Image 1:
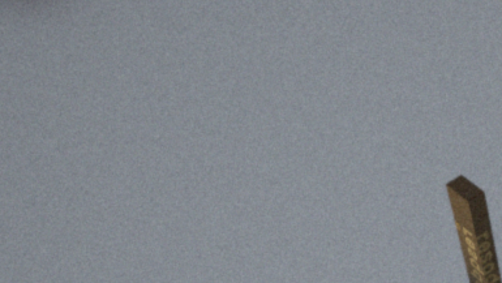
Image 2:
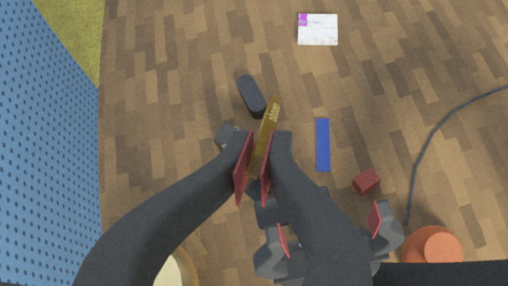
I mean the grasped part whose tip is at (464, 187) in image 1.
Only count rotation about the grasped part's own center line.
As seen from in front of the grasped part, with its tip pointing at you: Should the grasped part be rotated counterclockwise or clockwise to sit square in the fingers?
Clockwise
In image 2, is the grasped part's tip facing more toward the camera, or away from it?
Away
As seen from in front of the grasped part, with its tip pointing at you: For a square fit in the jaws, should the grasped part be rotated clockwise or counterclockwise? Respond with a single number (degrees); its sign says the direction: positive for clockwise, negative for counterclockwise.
28.0
